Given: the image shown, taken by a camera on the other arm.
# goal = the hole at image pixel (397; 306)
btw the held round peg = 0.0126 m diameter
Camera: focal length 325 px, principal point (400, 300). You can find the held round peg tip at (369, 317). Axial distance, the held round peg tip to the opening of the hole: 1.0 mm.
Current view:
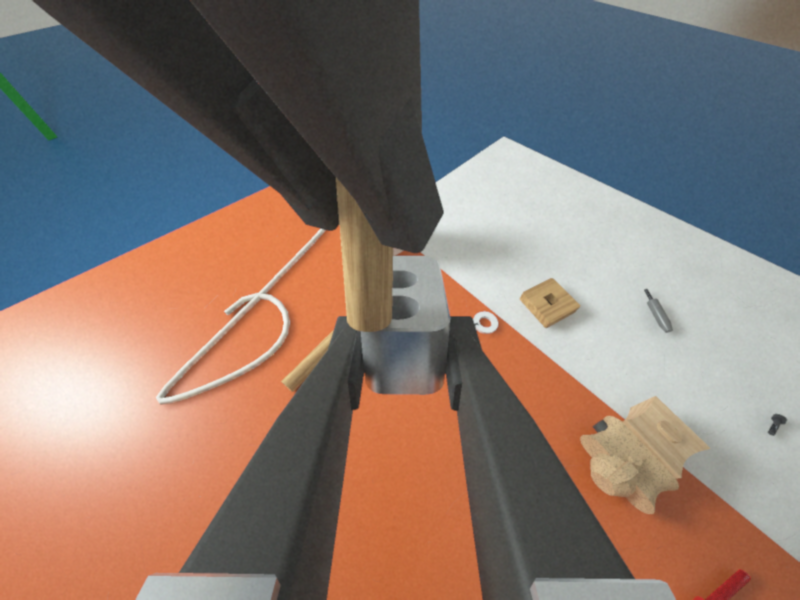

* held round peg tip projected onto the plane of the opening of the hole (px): (369, 320)
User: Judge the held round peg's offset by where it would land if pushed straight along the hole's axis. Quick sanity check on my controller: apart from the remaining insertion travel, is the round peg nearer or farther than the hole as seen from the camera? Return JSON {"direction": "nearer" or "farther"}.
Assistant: {"direction": "nearer"}
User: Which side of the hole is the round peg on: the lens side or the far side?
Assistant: the lens side
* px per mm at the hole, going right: 3.3
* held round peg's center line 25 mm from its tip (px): (367, 233)
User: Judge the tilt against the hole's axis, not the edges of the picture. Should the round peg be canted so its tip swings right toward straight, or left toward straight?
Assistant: Right
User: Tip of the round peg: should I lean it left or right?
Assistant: Right.
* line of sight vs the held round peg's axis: 52.5°
